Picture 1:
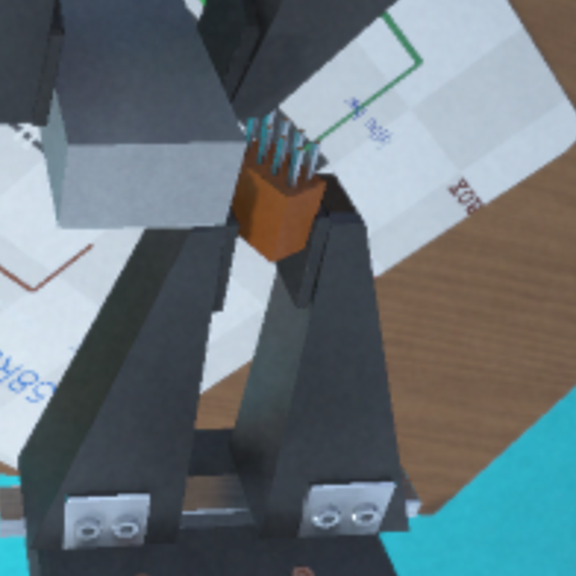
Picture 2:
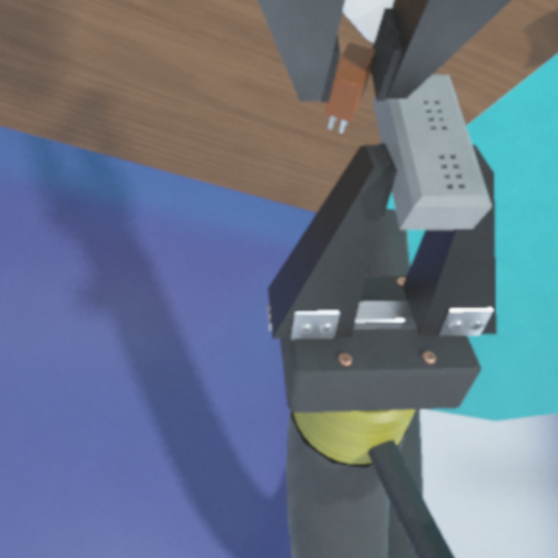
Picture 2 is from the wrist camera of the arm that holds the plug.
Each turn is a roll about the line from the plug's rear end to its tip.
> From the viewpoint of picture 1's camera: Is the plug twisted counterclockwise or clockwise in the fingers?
counterclockwise
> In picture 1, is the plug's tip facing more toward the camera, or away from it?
toward
